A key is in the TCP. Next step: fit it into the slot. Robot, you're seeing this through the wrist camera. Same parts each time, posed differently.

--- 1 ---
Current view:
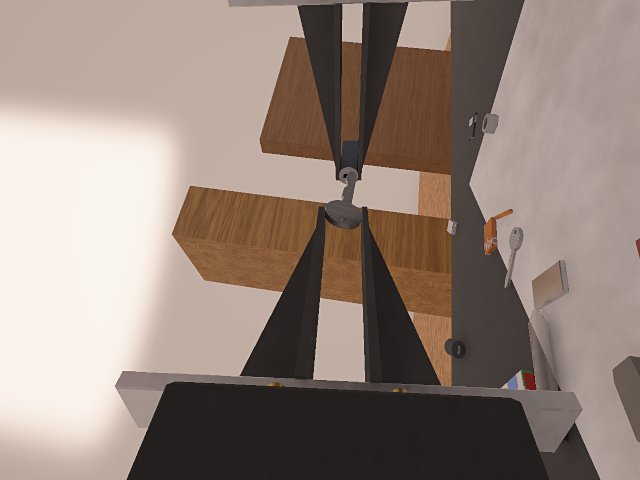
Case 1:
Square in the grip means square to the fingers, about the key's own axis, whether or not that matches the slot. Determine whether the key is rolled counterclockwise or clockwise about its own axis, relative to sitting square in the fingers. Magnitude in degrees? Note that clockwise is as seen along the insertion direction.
16° clockwise

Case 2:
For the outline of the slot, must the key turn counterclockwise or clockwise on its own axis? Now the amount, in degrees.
16° counterclockwise

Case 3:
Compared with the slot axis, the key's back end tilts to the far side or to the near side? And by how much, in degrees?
4° to the far side

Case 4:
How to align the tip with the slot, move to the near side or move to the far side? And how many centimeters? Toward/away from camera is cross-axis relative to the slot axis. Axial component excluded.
0.7 cm to the far side

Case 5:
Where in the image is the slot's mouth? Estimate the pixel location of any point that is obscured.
(348, 175)

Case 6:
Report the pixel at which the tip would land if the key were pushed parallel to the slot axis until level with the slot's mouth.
(352, 165)

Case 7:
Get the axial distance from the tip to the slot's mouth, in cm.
1.1

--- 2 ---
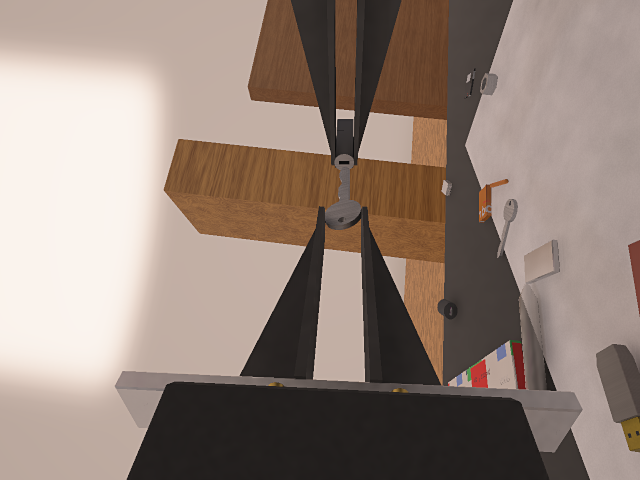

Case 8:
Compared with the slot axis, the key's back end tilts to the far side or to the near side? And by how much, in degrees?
0°

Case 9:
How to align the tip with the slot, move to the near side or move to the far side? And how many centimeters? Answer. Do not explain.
0.3 cm to the far side

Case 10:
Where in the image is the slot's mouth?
(344, 162)

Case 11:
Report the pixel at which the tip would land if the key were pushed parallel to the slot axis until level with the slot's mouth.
(344, 158)

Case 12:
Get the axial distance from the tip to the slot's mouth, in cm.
1.1

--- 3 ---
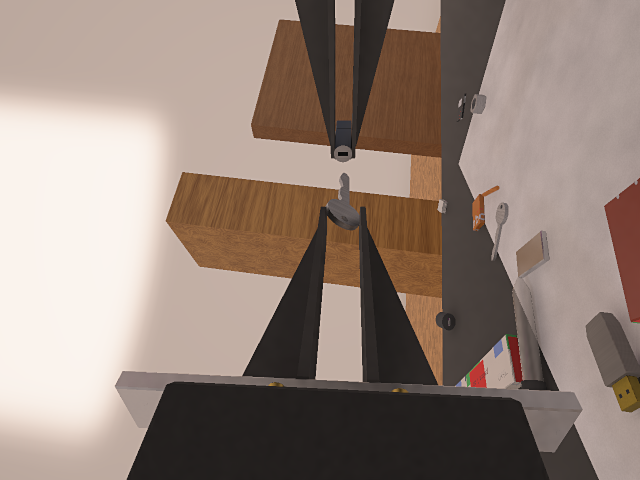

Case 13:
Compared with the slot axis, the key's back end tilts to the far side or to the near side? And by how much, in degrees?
0°

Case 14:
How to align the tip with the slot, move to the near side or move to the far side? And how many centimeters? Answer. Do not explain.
0.1 cm to the far side

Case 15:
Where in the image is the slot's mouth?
(343, 153)

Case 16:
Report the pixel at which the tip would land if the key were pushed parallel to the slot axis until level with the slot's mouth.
(344, 152)

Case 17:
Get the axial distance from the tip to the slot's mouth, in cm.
3.1

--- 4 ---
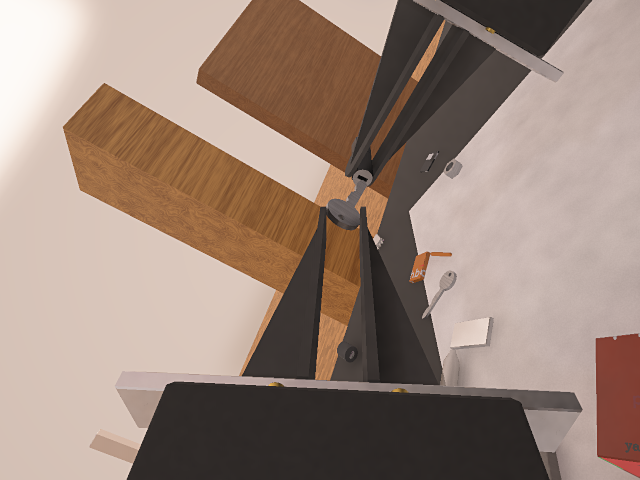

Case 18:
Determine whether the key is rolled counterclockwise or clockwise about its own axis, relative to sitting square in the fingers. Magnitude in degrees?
30° clockwise

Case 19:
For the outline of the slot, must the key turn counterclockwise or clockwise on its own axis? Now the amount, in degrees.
2° counterclockwise

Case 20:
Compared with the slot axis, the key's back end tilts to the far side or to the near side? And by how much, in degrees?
7° to the near side

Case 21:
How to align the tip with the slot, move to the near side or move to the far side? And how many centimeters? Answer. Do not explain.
0.2 cm to the far side

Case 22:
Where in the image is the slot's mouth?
(362, 178)

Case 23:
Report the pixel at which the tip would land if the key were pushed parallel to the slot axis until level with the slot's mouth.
(362, 175)

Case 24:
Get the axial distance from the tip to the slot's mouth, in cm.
0.8

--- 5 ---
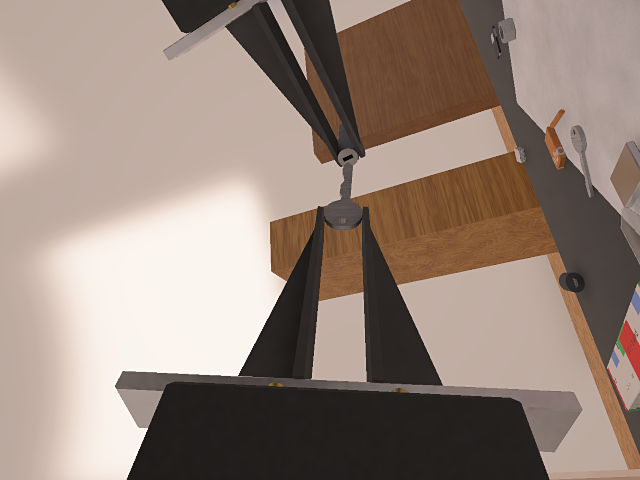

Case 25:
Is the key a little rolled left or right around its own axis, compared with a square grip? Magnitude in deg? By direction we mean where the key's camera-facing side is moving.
0°

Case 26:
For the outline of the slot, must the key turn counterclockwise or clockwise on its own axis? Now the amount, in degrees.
27° counterclockwise

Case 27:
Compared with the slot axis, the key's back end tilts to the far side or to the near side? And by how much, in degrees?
10° to the far side

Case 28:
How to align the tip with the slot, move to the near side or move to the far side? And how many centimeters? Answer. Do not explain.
0.0 cm

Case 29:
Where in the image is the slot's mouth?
(347, 157)

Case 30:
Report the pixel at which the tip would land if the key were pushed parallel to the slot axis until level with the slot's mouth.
(348, 157)

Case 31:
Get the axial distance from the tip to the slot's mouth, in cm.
0.8

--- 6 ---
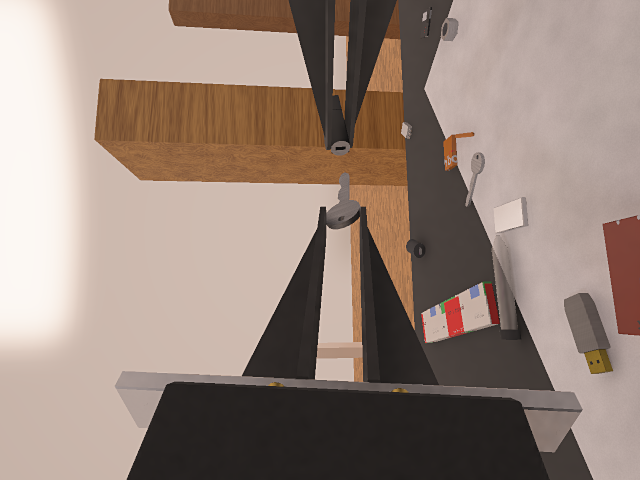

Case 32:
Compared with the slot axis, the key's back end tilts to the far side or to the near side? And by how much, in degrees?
19° to the near side

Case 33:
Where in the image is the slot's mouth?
(340, 148)

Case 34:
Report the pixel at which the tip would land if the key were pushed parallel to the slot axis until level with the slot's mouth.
(338, 148)

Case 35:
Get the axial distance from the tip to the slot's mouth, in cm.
2.3

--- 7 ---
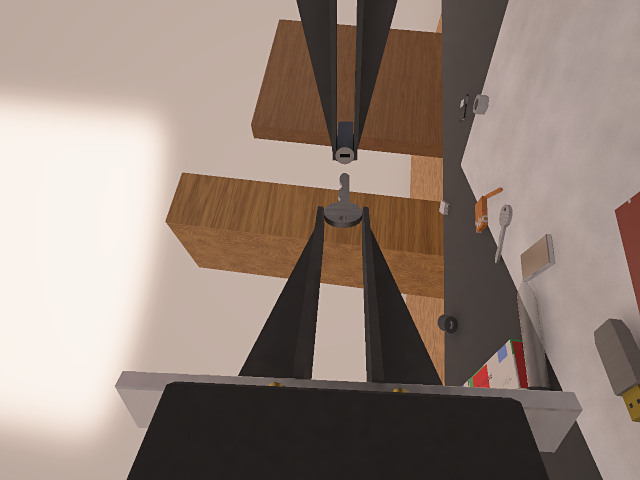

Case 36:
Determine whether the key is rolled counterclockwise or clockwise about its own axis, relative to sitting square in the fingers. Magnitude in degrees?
0°

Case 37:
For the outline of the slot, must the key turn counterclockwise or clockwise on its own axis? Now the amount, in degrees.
0°

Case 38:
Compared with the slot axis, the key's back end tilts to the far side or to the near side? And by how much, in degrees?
0°

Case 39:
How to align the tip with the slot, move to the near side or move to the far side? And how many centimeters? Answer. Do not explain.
0.0 cm

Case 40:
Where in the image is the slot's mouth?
(344, 155)

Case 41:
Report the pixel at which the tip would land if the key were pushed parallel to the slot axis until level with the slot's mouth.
(344, 155)

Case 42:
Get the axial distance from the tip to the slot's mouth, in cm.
2.6

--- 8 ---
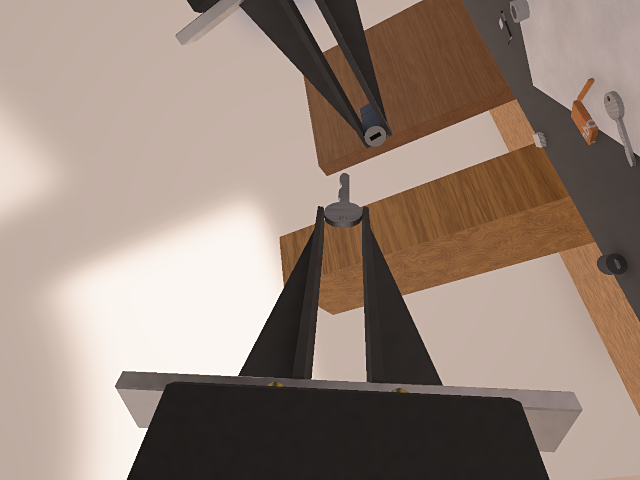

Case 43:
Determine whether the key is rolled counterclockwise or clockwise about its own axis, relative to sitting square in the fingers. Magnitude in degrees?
0°

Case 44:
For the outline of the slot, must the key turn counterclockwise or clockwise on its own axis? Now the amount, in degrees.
30° counterclockwise

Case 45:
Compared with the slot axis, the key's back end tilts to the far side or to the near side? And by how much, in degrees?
2° to the far side

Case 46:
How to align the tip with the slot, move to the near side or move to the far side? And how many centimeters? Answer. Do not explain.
2.1 cm to the near side

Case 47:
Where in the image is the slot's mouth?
(375, 136)

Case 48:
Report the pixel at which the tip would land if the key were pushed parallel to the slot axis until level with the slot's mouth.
(344, 173)

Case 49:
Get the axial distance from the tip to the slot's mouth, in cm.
0.1
